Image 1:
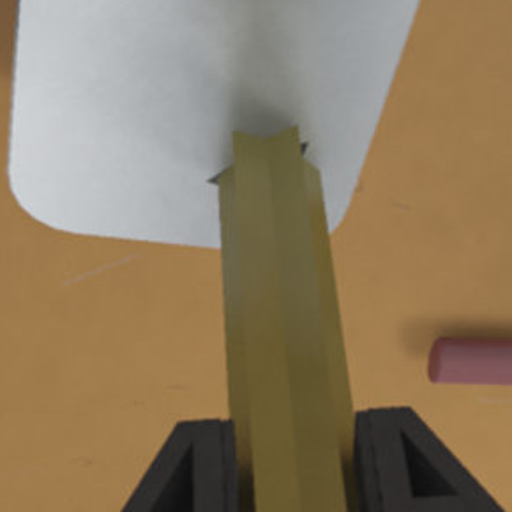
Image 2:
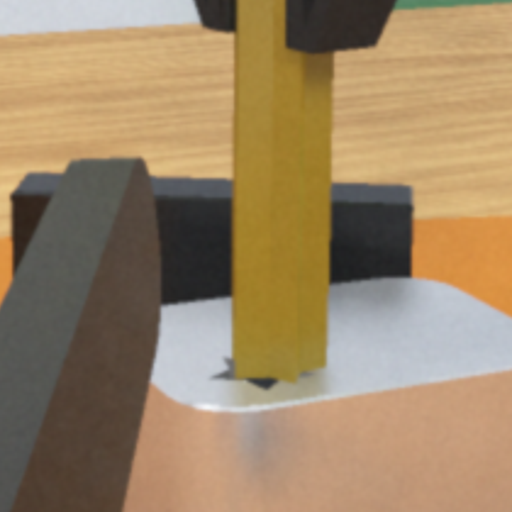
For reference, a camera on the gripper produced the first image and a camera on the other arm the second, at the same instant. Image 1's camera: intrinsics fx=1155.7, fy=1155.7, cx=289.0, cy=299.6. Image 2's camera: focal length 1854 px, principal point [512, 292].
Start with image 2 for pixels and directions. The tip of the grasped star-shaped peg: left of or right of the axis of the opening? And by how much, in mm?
2 mm right
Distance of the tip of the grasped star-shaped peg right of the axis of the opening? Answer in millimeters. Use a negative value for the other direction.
2
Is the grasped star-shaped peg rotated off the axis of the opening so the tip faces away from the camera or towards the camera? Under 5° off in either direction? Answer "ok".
ok
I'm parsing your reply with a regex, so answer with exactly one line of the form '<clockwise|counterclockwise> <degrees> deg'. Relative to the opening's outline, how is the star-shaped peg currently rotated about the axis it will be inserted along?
counterclockwise 15.4 deg
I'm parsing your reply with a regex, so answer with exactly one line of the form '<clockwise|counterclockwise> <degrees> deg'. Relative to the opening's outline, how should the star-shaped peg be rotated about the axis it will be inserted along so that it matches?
clockwise 15.4 deg
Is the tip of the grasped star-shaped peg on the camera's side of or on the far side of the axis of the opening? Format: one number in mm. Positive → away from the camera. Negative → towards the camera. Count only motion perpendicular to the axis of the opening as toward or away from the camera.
1
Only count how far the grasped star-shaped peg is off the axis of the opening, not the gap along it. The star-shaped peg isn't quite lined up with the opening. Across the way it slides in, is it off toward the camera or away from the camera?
away
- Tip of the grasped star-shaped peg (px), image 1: [267, 161]
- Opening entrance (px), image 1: [264, 174]
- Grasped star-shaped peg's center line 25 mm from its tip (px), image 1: [279, 292]
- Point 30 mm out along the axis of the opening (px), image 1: [278, 334]
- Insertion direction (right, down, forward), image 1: [-0.07, -0.73, 0.68]
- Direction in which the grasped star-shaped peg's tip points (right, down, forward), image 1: [-0.07, -0.73, 0.68]
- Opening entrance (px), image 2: [260, 371]
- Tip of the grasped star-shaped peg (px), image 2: [275, 367]
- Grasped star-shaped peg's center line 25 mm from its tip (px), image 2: [277, 205]
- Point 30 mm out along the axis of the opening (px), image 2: [262, 173]
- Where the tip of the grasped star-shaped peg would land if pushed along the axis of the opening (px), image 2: [275, 368]
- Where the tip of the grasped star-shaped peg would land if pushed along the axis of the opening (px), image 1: [267, 161]
